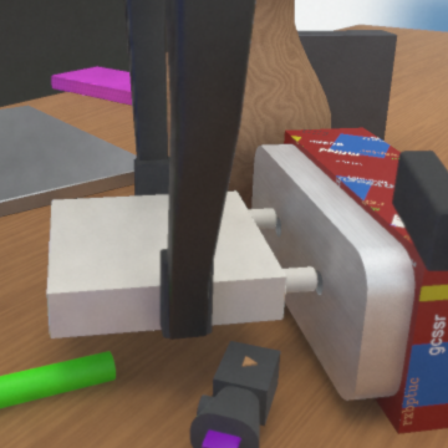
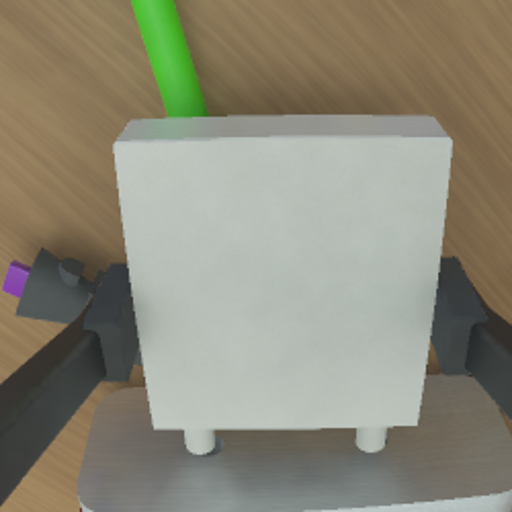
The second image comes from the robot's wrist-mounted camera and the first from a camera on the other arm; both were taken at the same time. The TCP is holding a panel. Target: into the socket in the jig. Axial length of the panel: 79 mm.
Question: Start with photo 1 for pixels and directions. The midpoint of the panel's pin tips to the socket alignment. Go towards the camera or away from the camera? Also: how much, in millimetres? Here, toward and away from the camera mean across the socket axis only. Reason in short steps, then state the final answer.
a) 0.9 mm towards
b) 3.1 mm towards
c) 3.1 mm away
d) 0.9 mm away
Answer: Photo 1: tip at [292, 245], socket at [296, 252]
Photo 2: tip at [285, 445], socket at [291, 442]
Let g be the gap along the axis, d the offset away from photo 1's camera, and s the offset downward in photo 1
s ≈ -2.2 mm
In photo 1 it looks 1.2 mm out along the axis: 0.95 g + 0.32 d = 1.2
In photo 2 it looks -1.5 mm across the axis (right is positive): 0.85 d - 0.52 s = -1.5
Solving: g = 2.3 mm, d = -3.1 mm
So: c
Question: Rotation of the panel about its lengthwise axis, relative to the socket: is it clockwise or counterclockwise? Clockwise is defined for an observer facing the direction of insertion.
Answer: clockwise
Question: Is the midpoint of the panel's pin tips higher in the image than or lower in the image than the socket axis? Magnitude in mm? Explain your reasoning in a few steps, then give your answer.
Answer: Tip at [292, 245], socket at [296, 252]
Gap along the axis ≈ 2.3 mm
Pushed straight in, it lands at [299, 245]
Its miss has a component of 6.8 px up in the image
Scale that way ≈ 3.01 px/mm
Offset = 6.8 / 3.01 = 2.3 mm
So: 2.3 mm higher
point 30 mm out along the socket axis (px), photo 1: [209, 258]
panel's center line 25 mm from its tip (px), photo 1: [218, 250]
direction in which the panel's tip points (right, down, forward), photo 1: [0.99, -0.04, 0.16]
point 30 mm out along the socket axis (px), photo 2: [291, 344]
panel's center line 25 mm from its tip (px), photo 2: [284, 364]
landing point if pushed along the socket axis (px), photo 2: [285, 452]
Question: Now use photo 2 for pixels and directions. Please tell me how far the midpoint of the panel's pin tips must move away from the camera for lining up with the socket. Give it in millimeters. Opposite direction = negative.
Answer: 3.6
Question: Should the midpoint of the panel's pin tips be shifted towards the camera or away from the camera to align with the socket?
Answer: away
